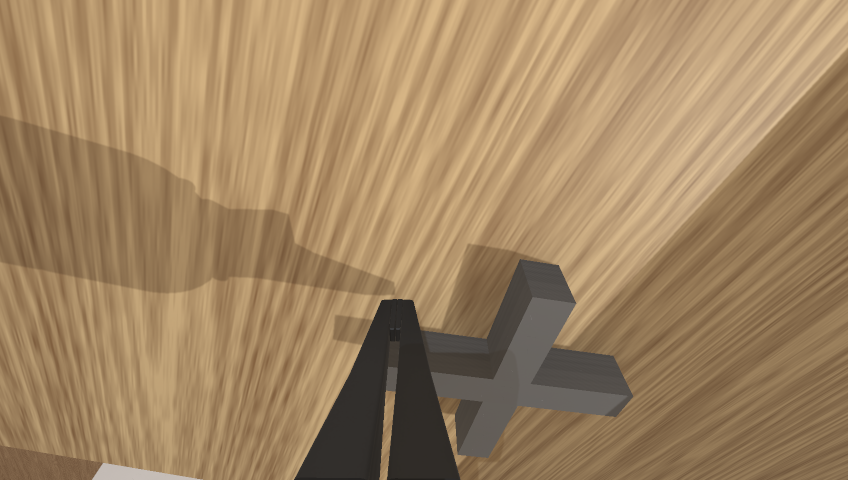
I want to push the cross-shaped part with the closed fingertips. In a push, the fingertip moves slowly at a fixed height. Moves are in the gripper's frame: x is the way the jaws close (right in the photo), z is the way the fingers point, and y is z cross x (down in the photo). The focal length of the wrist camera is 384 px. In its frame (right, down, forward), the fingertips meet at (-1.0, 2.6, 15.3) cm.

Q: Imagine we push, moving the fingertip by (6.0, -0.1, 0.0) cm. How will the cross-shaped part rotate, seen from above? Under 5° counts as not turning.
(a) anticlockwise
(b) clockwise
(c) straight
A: b
